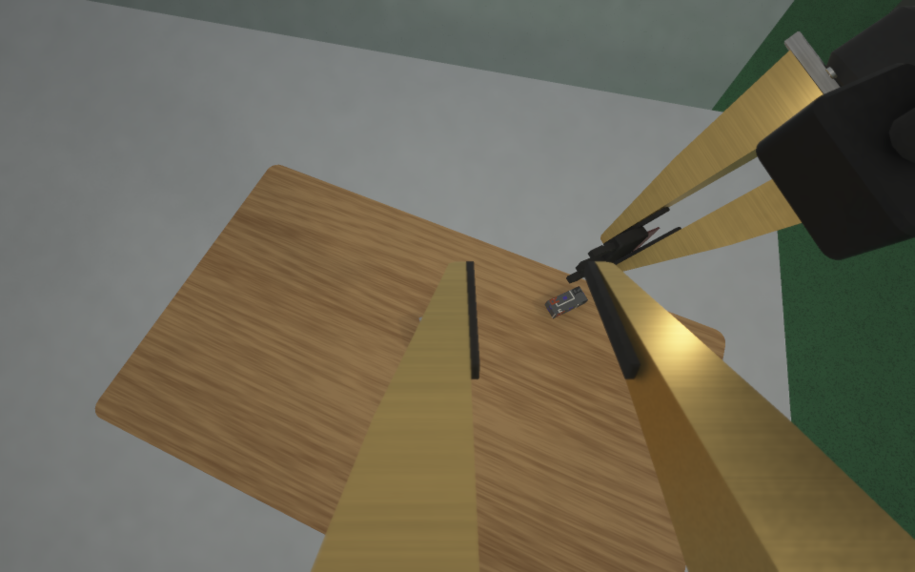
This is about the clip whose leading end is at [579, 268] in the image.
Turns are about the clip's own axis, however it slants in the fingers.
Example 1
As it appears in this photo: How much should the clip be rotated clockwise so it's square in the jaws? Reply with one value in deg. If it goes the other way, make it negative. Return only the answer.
9

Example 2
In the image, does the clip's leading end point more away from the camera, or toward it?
Toward

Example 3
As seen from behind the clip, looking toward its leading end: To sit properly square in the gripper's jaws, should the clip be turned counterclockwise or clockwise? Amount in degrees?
9 degrees counterclockwise

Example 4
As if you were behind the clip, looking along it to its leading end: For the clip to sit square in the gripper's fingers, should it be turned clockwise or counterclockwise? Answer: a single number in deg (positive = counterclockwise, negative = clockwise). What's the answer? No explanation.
9

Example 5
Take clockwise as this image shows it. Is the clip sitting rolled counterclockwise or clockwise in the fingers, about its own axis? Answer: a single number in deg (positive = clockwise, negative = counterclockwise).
-9
